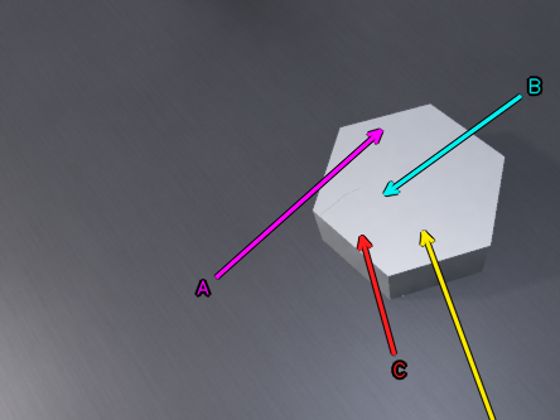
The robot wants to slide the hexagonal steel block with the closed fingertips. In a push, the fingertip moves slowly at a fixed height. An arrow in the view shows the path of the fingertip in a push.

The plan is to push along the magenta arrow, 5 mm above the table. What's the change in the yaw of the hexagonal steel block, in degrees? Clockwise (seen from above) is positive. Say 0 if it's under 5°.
24
